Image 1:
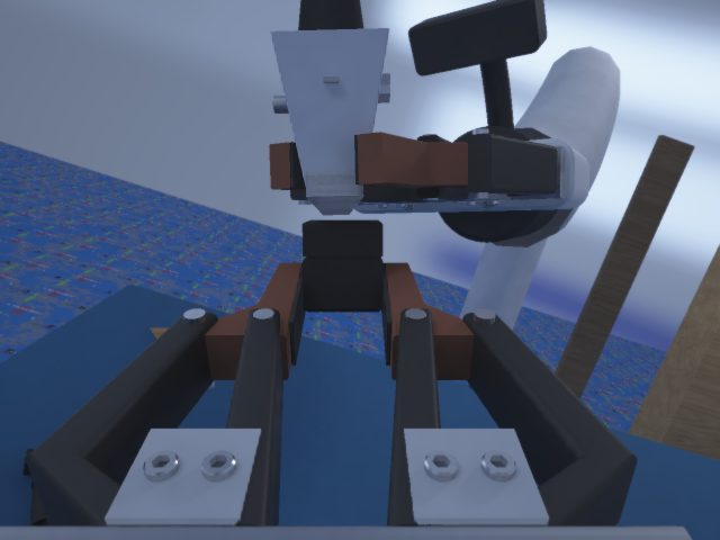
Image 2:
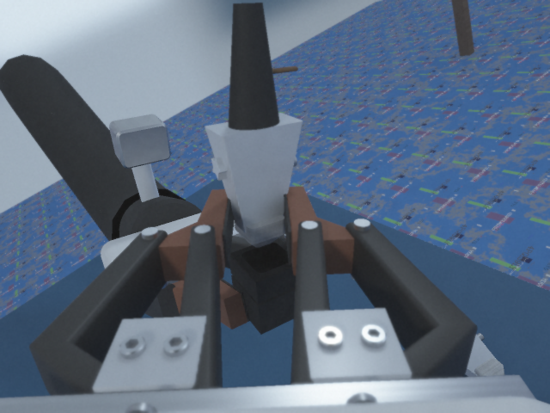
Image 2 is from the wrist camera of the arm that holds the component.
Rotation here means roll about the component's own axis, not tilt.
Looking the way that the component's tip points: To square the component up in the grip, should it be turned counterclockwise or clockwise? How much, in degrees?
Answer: clockwise, 29 degrees

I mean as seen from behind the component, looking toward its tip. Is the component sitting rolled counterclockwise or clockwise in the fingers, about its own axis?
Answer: counterclockwise
